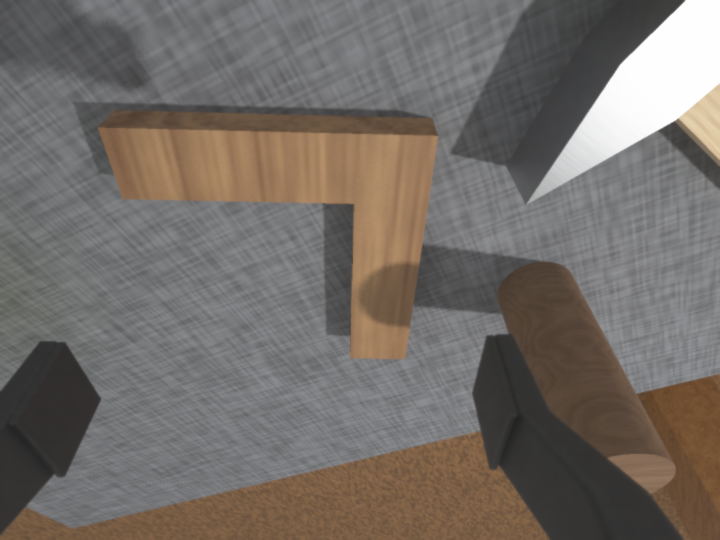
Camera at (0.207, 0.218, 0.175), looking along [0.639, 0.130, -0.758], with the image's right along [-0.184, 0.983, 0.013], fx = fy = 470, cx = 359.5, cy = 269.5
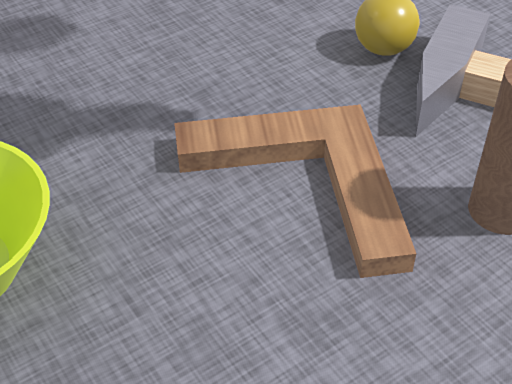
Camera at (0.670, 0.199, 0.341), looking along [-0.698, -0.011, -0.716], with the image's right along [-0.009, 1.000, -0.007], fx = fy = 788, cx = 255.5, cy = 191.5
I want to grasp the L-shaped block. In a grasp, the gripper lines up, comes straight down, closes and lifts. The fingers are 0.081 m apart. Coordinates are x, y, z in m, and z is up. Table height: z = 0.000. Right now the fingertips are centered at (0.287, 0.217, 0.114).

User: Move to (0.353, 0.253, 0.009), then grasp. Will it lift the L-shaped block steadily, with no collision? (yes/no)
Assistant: yes

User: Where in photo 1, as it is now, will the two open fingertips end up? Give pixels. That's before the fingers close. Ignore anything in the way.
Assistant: (286, 283) and (456, 280)

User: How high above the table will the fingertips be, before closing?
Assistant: 0.009 m

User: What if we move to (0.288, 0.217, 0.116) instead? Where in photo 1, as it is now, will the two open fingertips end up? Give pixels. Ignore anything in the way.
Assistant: (82, 378) and (478, 372)

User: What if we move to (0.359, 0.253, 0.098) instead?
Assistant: (258, 471) and (496, 467)

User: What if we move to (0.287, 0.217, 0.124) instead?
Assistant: (63, 412) and (488, 405)
